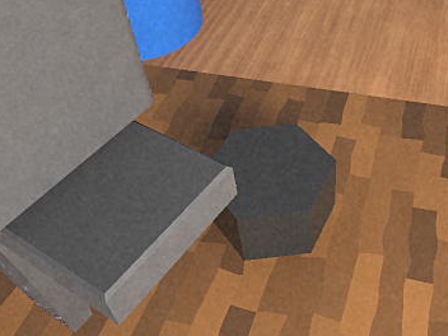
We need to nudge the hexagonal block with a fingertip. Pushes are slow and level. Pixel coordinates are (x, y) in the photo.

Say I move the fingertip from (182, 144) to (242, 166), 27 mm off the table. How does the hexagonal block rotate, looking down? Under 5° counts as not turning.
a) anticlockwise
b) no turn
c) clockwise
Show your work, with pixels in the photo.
In the photo, it goes mostly right.
The center of mass is at (271, 189). Projected to the push's height, it's at (269, 173).
The push's line passes through the center of mass.
Pushing right, through the center of mass, slides it with almost no turn.
Answer: b
